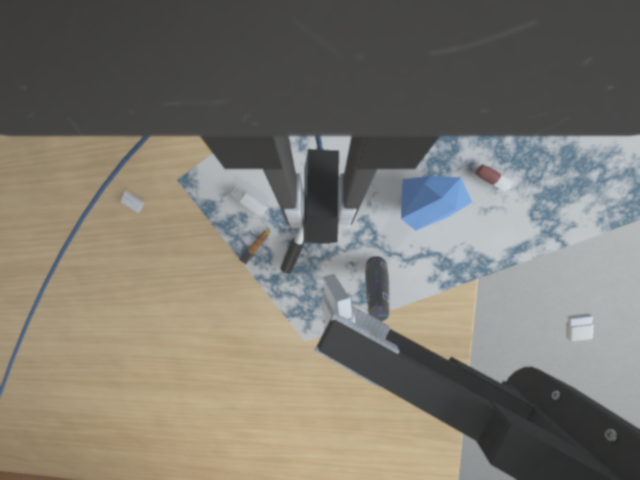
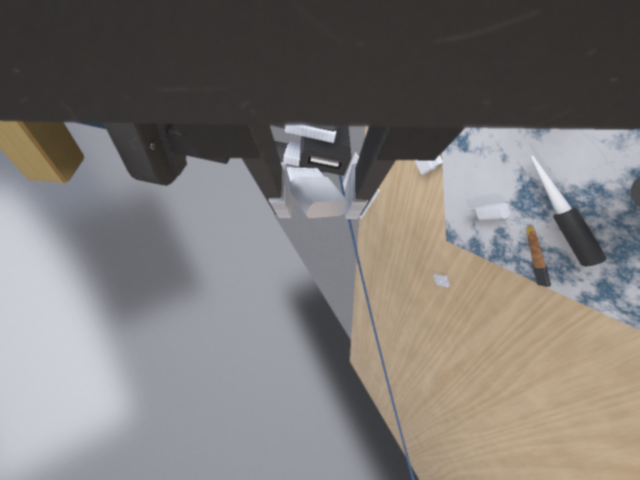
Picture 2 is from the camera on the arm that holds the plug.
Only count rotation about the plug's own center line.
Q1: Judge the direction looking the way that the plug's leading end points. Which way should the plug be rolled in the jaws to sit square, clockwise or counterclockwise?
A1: Counterclockwise
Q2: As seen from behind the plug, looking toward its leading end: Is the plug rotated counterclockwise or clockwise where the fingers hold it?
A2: Clockwise
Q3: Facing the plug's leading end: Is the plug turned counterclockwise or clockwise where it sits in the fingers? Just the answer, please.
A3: Counterclockwise
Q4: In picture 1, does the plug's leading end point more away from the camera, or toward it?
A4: Toward
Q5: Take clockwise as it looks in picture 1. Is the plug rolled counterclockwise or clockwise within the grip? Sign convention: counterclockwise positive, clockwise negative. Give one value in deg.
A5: 21
